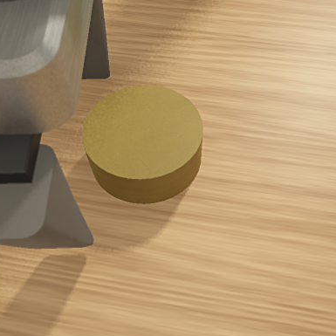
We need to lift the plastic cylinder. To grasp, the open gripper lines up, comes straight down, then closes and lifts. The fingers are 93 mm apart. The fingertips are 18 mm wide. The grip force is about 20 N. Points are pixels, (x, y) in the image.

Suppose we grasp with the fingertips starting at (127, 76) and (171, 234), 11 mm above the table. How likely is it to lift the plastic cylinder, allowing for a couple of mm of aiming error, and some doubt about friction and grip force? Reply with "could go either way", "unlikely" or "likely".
likely
